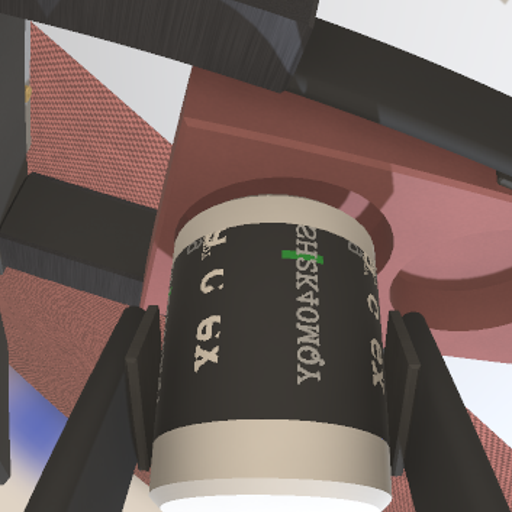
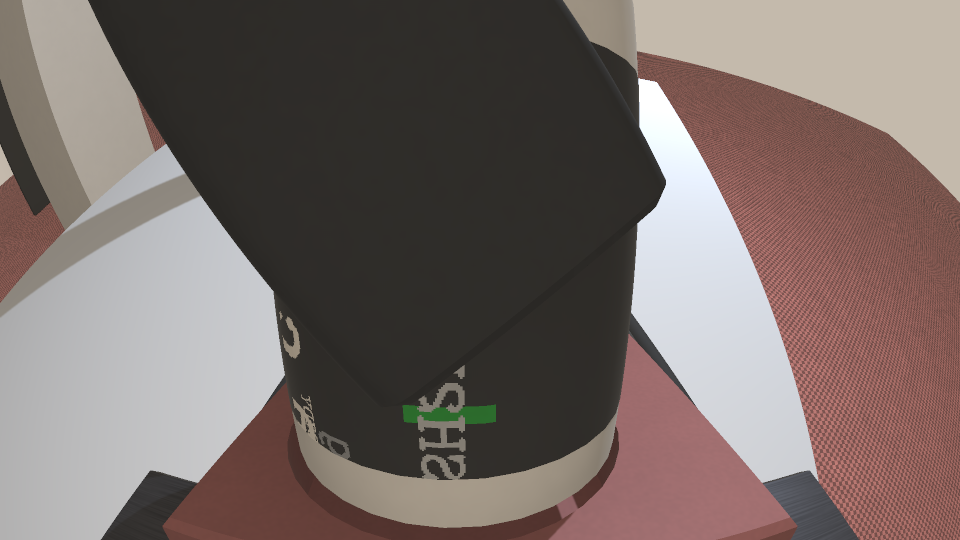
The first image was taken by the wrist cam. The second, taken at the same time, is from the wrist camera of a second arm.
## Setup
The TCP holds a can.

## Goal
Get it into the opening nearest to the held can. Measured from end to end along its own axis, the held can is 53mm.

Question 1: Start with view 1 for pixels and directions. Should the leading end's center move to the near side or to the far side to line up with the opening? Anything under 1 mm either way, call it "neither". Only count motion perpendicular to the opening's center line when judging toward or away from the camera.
neither

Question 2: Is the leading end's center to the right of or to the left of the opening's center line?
left

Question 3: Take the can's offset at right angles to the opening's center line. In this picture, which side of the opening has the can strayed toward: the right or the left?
It has strayed toward the left.
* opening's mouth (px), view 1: (283, 249)
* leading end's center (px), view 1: (274, 250)
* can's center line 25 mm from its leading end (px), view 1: (272, 363)
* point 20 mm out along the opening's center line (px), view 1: (282, 337)
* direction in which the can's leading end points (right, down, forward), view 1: [0.01, -0.84, 0.54]
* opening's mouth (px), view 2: (452, 422)
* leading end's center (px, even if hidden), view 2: (455, 427)
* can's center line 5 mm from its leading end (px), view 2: (455, 395)
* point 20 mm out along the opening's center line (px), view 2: (448, 280)
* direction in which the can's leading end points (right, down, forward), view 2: [0.00, 0.98, 0.20]
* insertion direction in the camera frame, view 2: [0.00, 0.98, 0.21]
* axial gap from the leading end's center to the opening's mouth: 0.03 cm
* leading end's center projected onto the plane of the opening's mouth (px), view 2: (455, 429)
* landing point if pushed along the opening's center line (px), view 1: (274, 249)
